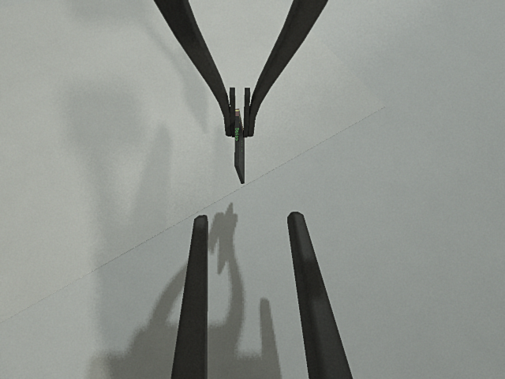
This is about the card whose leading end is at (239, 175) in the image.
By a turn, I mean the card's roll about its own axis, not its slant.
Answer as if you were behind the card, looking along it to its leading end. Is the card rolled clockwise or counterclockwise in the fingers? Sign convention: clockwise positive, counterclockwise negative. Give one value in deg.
7.8
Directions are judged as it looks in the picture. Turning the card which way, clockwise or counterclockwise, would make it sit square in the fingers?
clockwise
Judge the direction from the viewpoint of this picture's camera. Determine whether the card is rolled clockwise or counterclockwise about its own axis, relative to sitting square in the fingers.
counterclockwise
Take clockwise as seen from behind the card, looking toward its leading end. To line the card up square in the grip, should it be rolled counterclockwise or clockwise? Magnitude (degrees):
7.8° counterclockwise
